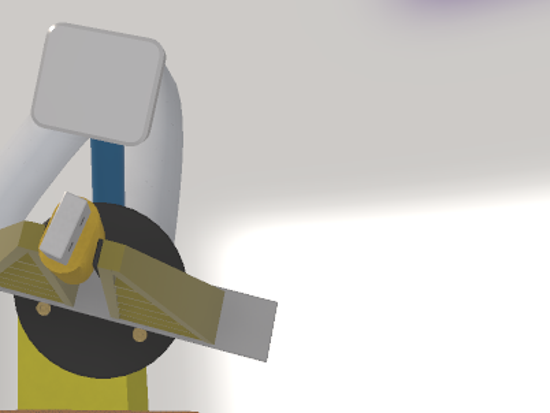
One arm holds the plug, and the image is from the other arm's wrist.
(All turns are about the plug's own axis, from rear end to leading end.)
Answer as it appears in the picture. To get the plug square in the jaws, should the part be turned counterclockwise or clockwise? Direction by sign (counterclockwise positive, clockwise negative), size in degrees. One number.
+11
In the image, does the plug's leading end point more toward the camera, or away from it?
toward
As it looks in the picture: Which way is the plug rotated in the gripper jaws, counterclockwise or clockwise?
clockwise
